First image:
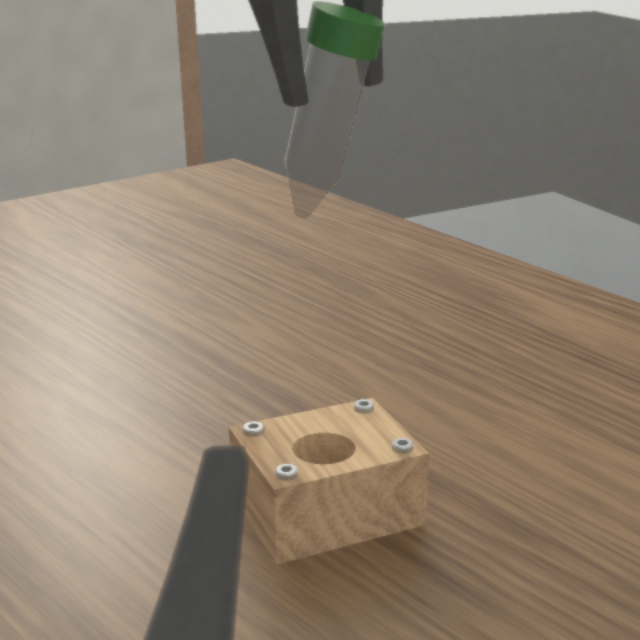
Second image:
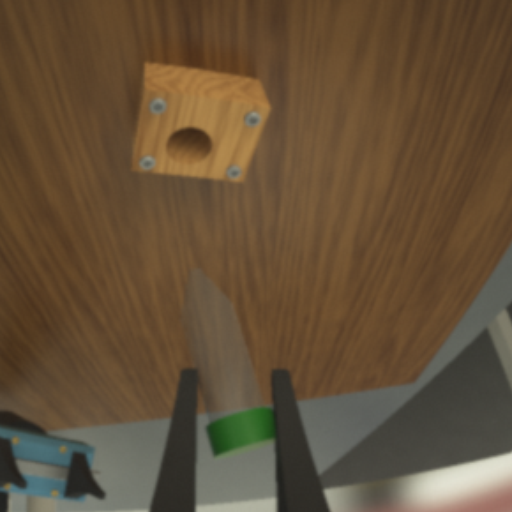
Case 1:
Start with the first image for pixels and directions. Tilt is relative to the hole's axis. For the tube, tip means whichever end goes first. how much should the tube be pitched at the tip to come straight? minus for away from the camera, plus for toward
+2.5°

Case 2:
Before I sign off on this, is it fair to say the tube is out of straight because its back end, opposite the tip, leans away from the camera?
No

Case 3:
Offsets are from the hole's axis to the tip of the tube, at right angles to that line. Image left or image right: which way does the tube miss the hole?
Image left

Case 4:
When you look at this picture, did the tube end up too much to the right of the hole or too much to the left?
left

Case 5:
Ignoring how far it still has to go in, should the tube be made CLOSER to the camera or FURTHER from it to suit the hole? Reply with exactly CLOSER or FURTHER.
CLOSER

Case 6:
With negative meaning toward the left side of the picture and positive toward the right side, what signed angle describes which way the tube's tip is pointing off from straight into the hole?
-13.3°

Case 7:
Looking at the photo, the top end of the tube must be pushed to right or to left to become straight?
left
